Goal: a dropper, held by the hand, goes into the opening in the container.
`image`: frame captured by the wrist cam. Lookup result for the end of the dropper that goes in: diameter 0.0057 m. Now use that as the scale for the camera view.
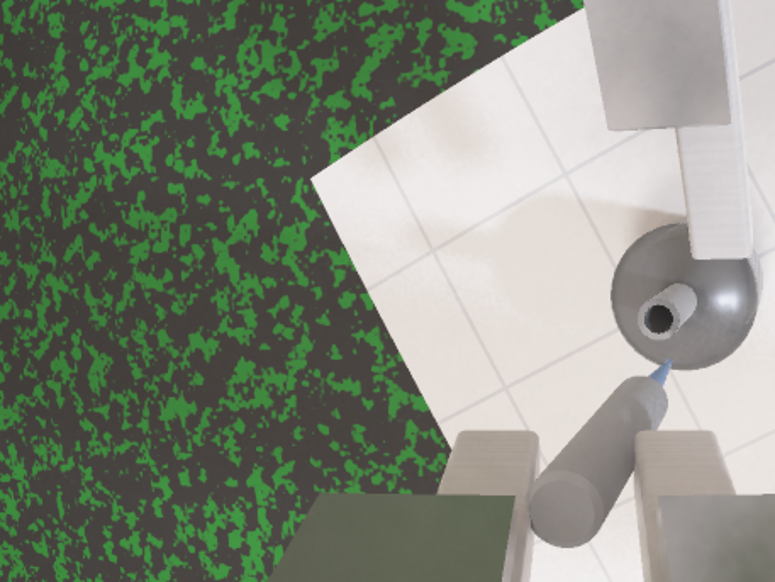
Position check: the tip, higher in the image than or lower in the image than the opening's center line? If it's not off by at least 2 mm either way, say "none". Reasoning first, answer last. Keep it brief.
Tip at [670, 361], opening at [658, 319]
Gap along the axis ≈ 12.7 mm
Pushed straight in, it lands at [676, 352]
Its miss has a component of 32.7 px toward the bottom of the picture
Scale that way ≈ 4.19 px/mm
Offset = 32.7 / 4.19 = 7.8 mm
So: Lower
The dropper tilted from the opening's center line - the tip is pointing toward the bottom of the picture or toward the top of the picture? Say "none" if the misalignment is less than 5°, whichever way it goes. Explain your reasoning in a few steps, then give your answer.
Tip at [670, 361]
50 mm back along its center line: [634, 411]
If it were straight, that would be at [634, 407]
The difference has a component of 4.4 px toward the bottom of the picture
At about 5.63 px/mm, that's 4.4 / 5.63 = 0.8 mm
Its rear end leans asin(0.8 / 50) = 1° that way, so its tip points toward the top of the picture
So: none
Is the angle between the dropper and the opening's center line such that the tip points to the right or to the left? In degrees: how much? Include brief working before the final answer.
Tip at [670, 361]
50 mm back along its center line: [634, 411]
If it were straight, that would be at [634, 407]
The difference has a component of 0.6 px to the left
At about 5.69 px/mm, that's 0.6 / 5.69 = 0.1 mm
Its rear end leans asin(0.1 / 50) = 0° that way
So: 0°
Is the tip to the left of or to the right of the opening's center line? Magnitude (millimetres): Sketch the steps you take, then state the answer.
Tip at [670, 361], opening at [658, 319]
Gap along the axis ≈ 12.7 mm
Pushed straight in, it lands at [676, 352]
Its miss has a component of 18.5 px to the right
Scale that way ≈ 4.19 px/mm
Offset = 18.5 / 4.19 = 4.4 mm
So: Right, 4.4 mm
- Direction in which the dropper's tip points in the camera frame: [0.21, -0.19, 0.96]
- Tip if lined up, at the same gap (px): [651, 326]
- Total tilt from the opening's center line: 1°
